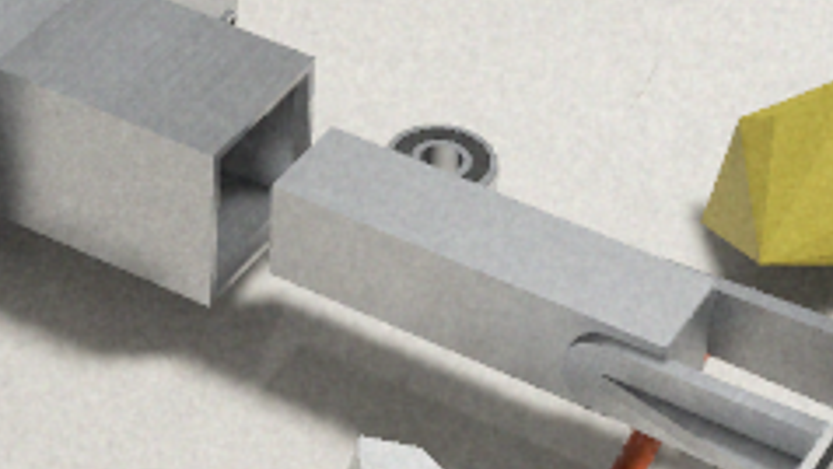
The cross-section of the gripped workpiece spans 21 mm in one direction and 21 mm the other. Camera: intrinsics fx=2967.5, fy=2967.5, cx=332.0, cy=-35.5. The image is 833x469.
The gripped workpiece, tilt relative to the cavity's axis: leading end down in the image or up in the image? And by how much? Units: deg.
Up, 0.1 deg
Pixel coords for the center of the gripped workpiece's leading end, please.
(299,199)
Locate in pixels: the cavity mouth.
(263,181)
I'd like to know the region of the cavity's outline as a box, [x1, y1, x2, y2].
[221, 84, 304, 279]
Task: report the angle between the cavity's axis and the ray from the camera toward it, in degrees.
66.9 deg
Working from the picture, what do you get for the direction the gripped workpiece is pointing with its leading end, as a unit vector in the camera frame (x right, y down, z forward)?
[-0.86, -0.32, 0.40]
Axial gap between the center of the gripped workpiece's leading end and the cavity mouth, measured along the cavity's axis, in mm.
8 mm
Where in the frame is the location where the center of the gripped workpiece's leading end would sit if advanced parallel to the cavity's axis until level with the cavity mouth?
(261,183)
